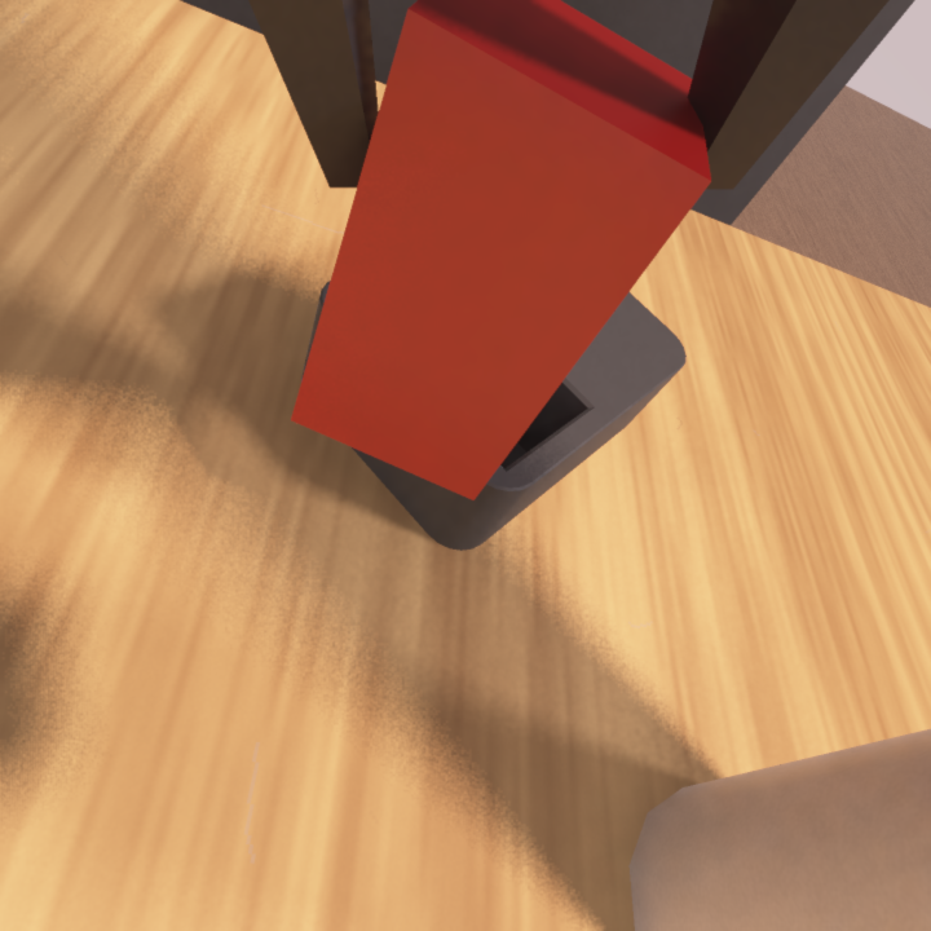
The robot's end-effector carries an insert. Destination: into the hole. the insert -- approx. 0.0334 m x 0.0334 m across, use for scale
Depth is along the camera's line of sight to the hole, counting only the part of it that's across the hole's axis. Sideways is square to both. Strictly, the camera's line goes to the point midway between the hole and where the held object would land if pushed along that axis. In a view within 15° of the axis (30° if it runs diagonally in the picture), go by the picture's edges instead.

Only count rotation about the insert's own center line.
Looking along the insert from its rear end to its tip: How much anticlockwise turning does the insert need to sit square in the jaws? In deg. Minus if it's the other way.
14

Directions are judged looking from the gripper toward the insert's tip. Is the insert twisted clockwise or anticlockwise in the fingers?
clockwise

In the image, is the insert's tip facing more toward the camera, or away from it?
away
